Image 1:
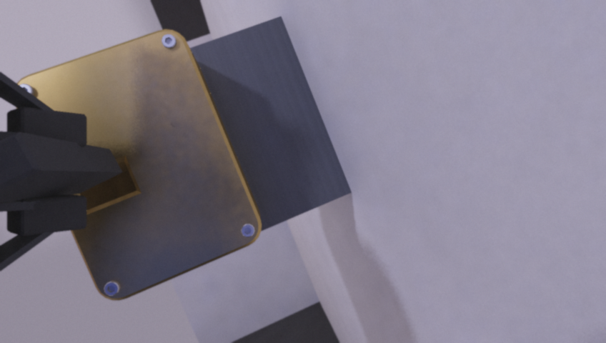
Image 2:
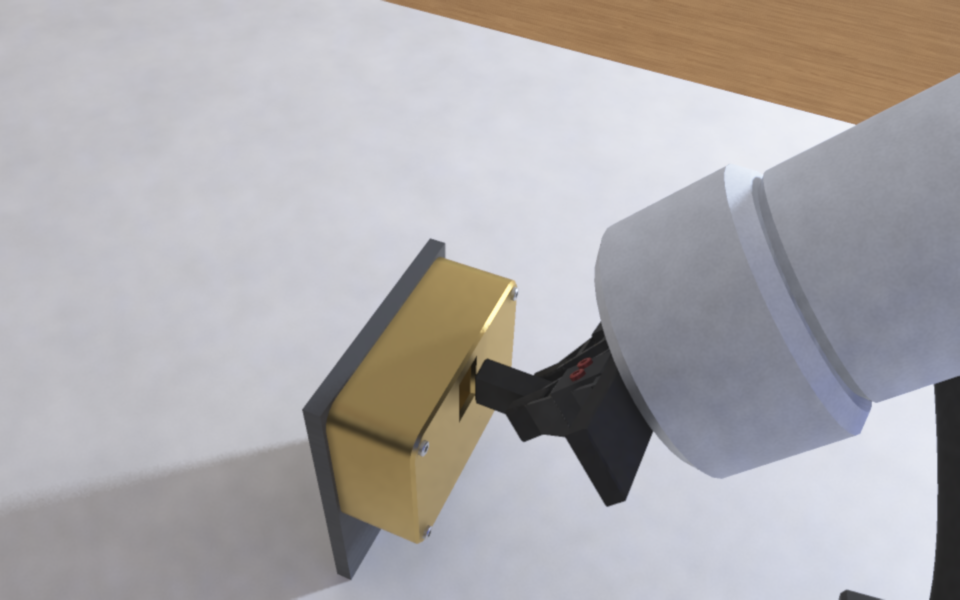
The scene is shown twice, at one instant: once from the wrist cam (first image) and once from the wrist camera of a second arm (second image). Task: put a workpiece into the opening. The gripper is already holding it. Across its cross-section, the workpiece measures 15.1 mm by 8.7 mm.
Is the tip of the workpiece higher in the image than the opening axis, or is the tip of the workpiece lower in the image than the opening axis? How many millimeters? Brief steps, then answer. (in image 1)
Tip at (95, 171), opening at (104, 185)
Gap along the axis ≈ 1.9 mm
Pushed straight in, it lands at (98, 171)
Its miss has a component of 14.7 px toward the top of the picture
Scale that way ≈ 2.96 px/mm
Offset = 14.7 / 2.96 = 5.0 mm
Answer: Higher, 5.0 mm
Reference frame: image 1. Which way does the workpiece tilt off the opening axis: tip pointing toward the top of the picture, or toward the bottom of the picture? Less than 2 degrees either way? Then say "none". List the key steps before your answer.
Tip at (95, 171)
30 mm back along its center line: (45, 169)
If it were straight, that would be at (42, 170)
The difference has a component of 0.8 px toward the top of the picture
At about 4.01 px/mm, that's 0.8 / 4.01 = 0.2 mm
Its back end leans asin(0.2 / 30) = 0° that way
Answer: none
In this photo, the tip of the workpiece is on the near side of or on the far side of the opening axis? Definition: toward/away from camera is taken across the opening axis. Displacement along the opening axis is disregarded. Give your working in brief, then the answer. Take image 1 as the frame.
Image 1: tip at (95, 171), opening at (104, 185)
Image 2: tip at (479, 380), opening at (467, 389)
Let g be the gap along the axis, d the offset away from image 1's camera, and s the offset downward in image 1
s ≈ -5.0 mm
In image 1 it looks 2.1 mm out along the axis: 0.36 g + 0.93 d + 0.05 s = 2.1
In image 2 it looks 2.6 mm out along the axis: 0.97 g - 0.14 d - 0.21 s = 2.6
Solving: g = 1.9 mm, d = 1.8 mm
Answer: Far side
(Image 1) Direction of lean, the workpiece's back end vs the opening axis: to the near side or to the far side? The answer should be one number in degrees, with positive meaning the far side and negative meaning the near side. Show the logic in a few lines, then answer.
Tip at (95, 171)
30 mm back along its center line: (45, 169)
If it were straight, that would be at (42, 170)
The difference has a component of 2.7 px to the near side
At about 4.36 px/mm, that's 2.7 / 4.36 = 0.6 mm
Its back end leans asin(0.6 / 30) = 1° that way, so its tip points to the far side
Answer: -1
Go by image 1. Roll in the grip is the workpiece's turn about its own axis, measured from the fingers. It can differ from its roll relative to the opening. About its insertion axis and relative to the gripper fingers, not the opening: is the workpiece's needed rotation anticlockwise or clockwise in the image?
clockwise
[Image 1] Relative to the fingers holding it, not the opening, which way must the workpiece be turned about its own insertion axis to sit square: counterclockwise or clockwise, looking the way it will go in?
Clockwise
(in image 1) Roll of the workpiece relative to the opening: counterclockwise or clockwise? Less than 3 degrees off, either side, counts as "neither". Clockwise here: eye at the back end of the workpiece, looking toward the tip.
Counterclockwise
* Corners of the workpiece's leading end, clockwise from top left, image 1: (70, 171), (109, 152), (120, 171), (81, 190)
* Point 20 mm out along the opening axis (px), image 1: (74, 188)
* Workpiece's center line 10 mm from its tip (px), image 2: (507, 390)
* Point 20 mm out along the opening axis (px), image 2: (524, 410)
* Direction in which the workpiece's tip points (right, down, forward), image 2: [-0.91, -0.32, 0.26]
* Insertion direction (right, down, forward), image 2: [-0.91, -0.30, 0.27]
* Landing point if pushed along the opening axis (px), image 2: (474, 378)
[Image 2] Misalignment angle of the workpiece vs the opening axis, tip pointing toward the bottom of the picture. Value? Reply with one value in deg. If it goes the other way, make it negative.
-1
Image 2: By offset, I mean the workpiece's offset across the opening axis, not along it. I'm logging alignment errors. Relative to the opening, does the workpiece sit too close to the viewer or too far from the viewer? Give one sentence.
It sits too far from the viewer.
